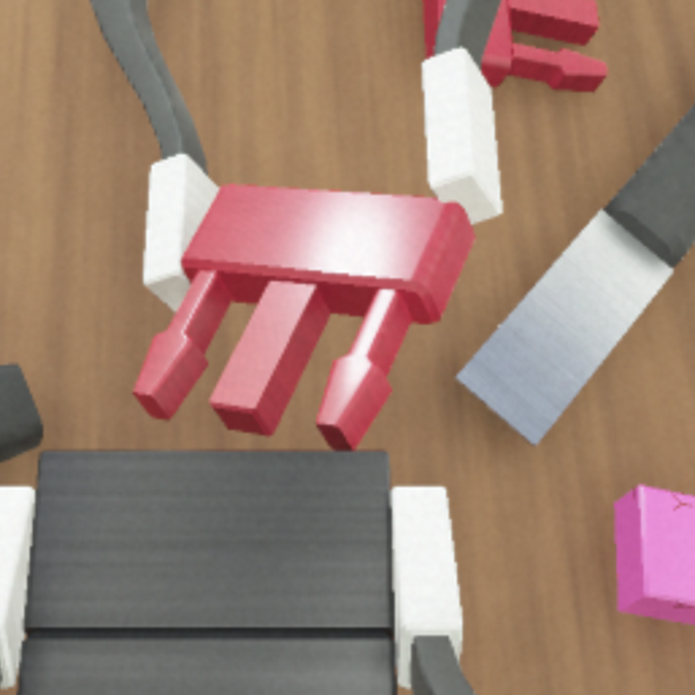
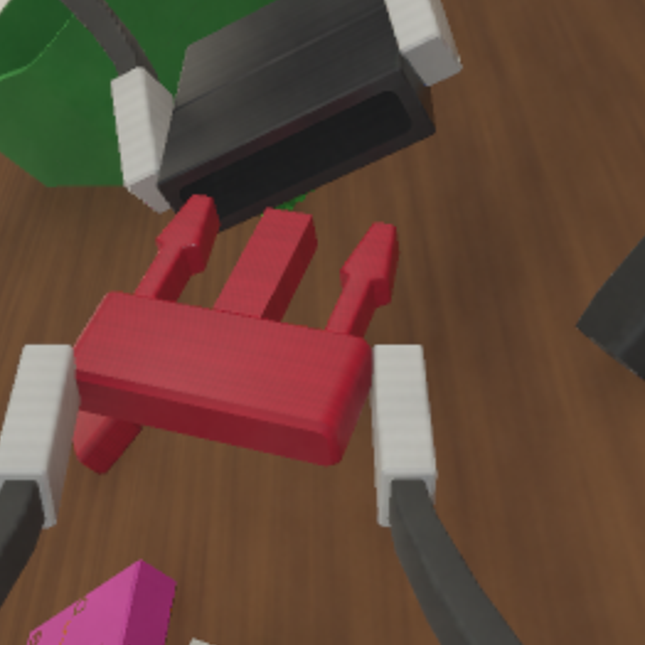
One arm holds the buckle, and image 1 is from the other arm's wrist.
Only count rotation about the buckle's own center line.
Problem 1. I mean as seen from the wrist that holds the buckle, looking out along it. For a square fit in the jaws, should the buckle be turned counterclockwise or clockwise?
Clockwise

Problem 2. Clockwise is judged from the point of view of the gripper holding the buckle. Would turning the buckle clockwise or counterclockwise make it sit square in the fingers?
Clockwise

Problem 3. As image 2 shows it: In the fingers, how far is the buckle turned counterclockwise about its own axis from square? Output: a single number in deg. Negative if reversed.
9

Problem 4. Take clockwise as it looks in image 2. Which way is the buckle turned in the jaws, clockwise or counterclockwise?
Counterclockwise
